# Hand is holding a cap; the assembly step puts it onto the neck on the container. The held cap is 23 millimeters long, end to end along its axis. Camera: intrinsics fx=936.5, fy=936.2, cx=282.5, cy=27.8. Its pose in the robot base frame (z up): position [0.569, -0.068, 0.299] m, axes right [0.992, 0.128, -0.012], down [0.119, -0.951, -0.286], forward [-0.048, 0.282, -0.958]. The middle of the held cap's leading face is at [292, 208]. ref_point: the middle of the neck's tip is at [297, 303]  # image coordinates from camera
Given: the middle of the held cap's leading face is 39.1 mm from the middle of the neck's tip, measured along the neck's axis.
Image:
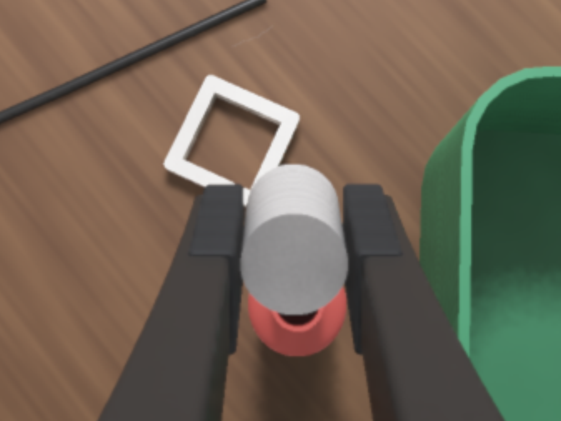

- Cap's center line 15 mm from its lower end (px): [293, 243]
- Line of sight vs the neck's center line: 0°
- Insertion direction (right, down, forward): [0.01, 0.29, 0.96]
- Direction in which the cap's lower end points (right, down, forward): [0.00, -0.17, 0.99]
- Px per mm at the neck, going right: 4.9
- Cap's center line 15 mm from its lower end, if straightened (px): [292, 198]
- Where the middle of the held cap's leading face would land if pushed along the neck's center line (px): [293, 227]
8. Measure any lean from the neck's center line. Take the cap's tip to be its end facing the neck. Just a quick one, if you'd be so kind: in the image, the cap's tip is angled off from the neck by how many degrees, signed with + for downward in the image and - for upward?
-26°
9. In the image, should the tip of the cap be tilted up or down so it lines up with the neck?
down
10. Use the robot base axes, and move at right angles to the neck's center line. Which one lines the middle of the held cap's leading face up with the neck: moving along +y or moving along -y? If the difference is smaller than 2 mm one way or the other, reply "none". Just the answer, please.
-y
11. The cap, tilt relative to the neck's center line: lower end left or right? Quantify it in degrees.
1° left
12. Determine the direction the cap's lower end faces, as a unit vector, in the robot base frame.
[-0.07, 0.44, -0.90]
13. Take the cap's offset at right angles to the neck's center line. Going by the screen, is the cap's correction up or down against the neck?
The correction is down on the screen.
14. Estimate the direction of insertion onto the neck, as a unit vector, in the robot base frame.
[0.00, 0.00, -1.00]
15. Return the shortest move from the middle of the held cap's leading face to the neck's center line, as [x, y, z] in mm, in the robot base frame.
[2.8, -15.2, 0.0]
